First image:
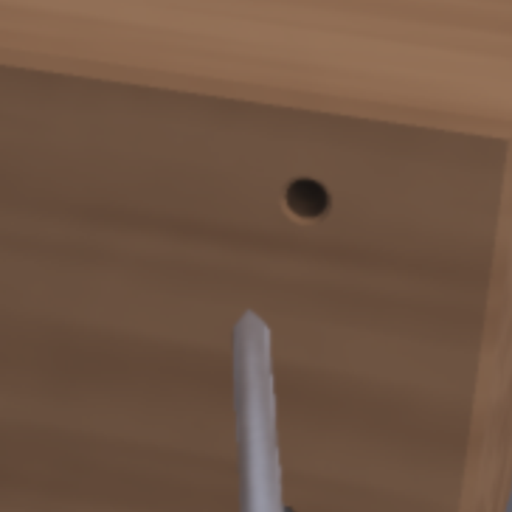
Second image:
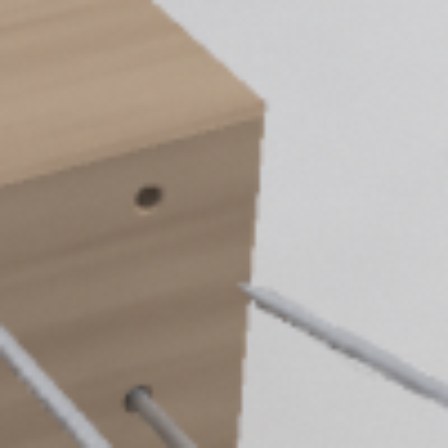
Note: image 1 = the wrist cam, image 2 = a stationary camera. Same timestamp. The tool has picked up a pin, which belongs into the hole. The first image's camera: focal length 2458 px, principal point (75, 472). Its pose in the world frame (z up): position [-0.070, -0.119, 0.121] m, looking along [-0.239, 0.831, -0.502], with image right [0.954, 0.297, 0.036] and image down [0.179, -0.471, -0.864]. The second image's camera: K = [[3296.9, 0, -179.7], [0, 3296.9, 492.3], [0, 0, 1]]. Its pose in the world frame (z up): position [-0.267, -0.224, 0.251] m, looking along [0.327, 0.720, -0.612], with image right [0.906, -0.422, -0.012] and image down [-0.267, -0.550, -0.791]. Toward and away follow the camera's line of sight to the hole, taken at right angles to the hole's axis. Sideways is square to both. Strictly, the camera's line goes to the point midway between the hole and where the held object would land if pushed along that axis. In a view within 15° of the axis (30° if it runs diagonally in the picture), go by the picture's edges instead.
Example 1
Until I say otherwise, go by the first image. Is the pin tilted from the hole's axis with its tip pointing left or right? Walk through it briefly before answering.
Tip at (249, 311)
20 mm back along its center line: (257, 446)
If it were straight, that would be at (171, 447)
The difference has a component of 73.5 px right
At about 16.38 px/mm, that's 73.5 / 16.38 = 4.5 mm
Its rear end leans asin(4.5 / 20) = 13° that way, so its tip points left
Answer: Left

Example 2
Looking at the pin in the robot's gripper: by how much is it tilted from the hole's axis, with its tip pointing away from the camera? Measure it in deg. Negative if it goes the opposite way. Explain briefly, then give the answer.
Tip at (249, 311)
20 mm back along its center line: (257, 446)
If it were straight, that would be at (171, 447)
The difference has a component of 38.1 px closer to the camera
At about 13.94 px/mm, that's 38.1 / 13.94 = 2.7 mm
Its rear end leans asin(2.7 / 20) = 8° that way, so its tip points farther from the camera
Answer: 8

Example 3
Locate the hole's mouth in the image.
(305, 200)

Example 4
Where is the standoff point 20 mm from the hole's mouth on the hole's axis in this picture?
(241, 312)

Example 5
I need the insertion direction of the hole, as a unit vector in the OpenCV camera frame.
[0.30, -0.47, 0.83]

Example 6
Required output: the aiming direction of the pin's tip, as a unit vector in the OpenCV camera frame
[0.04, -0.47, 0.88]

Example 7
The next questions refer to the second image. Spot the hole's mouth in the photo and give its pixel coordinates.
(149, 199)

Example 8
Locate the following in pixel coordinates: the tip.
(240, 285)

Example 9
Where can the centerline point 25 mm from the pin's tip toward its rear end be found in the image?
(412, 378)

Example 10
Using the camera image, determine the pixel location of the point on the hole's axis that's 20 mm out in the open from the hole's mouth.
(240, 287)

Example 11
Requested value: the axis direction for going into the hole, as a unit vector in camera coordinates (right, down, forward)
[-0.42, -0.55, 0.72]

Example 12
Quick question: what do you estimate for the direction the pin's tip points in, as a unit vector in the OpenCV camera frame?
[-0.64, -0.43, 0.63]

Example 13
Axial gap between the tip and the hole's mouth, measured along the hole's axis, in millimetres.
19.4 mm

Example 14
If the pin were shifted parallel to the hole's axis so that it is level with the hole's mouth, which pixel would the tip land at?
(152, 199)

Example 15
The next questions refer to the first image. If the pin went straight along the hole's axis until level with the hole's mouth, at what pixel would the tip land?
(310, 203)
